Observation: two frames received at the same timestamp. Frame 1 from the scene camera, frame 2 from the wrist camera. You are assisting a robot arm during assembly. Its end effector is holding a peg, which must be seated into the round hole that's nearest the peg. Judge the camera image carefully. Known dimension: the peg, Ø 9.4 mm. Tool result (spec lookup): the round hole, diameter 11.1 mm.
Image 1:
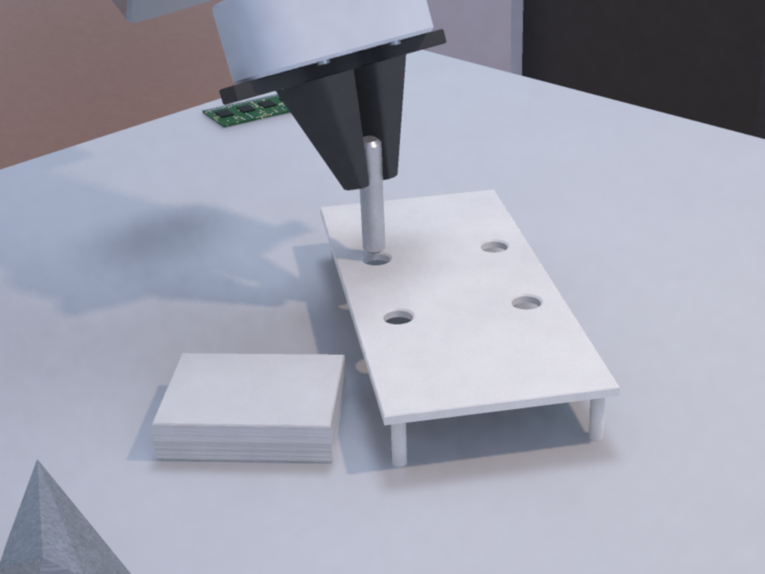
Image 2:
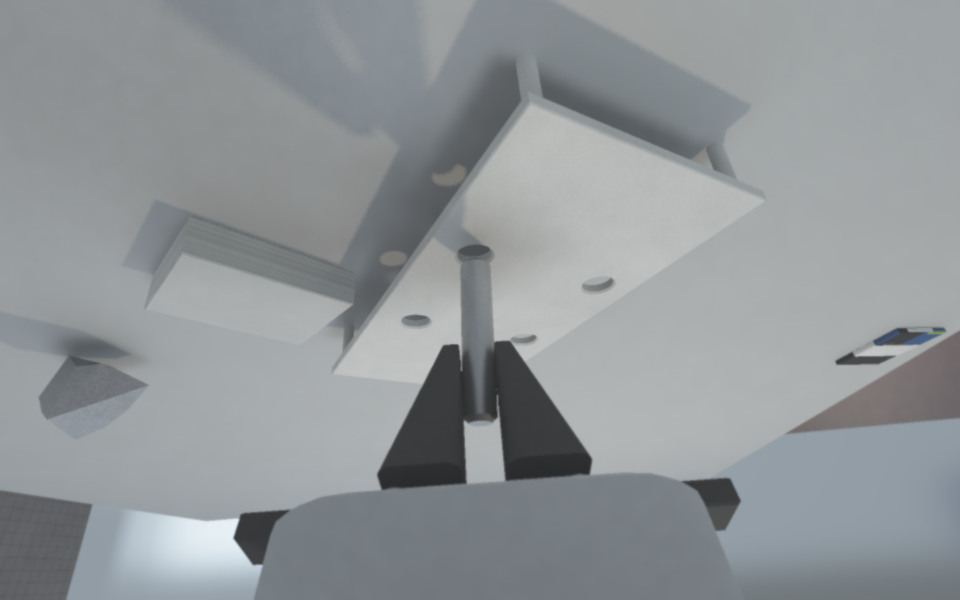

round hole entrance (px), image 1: (376, 258)
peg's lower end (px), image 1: (374, 250)
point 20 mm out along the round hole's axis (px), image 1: (374, 213)
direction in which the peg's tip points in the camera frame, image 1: [0.04, 0.86, 0.51]
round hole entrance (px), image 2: (474, 256)
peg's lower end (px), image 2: (475, 262)
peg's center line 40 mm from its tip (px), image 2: (479, 389)
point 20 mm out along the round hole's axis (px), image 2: (478, 313)
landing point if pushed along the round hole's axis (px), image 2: (474, 253)
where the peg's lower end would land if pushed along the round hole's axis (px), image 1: (374, 257)
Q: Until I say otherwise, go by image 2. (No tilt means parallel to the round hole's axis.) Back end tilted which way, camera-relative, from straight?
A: Away from the camera.
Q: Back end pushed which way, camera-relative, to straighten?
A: Toward the camera.
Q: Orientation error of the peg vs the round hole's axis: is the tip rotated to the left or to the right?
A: right
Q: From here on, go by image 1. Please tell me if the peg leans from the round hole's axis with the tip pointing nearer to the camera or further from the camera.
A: further
